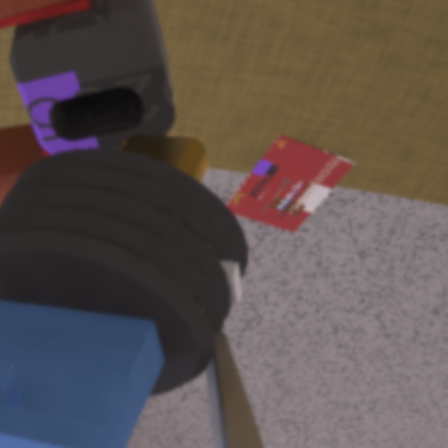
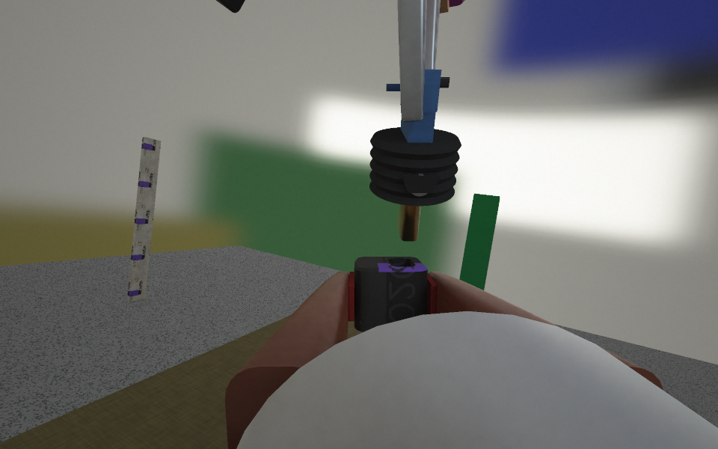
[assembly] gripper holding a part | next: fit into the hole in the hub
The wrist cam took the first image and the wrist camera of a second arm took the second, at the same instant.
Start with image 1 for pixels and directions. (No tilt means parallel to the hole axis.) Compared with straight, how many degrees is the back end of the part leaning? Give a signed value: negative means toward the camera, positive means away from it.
+4°
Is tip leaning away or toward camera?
toward
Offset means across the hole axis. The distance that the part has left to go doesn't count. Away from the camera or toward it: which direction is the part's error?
Away from the camera.
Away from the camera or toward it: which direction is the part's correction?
Toward the camera.
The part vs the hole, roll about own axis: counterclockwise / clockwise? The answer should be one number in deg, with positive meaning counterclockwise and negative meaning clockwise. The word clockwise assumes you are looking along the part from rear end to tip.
-1
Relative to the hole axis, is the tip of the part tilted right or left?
right
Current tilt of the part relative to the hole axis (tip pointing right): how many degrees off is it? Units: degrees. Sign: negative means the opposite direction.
22
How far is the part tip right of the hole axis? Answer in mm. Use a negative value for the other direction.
13.3
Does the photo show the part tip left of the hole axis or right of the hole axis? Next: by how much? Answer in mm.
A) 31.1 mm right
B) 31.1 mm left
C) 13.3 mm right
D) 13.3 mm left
C
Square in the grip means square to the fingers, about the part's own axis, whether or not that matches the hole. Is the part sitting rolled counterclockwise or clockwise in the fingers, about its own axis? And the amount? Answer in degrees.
counterclockwise, 17°
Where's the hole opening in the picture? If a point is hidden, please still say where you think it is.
x=96, y=114
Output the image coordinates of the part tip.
x=167, y=152
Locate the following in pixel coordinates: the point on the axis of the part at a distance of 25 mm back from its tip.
x=121, y=238
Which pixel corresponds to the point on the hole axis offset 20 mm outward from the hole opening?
x=96, y=172
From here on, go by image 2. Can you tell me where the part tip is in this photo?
x=407, y=233
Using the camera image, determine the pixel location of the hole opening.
x=401, y=262
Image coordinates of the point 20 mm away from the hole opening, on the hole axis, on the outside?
x=401, y=217
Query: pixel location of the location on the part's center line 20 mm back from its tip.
x=410, y=194
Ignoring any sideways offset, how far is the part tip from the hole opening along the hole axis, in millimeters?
11.6 mm
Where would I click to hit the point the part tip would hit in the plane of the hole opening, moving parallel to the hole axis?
x=407, y=257
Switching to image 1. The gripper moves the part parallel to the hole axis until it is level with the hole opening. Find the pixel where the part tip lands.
x=163, y=119
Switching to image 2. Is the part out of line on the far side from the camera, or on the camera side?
On the far side from the camera, 13.2 mm.
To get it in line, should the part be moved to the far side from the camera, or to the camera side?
To the camera side, 13.2 mm.
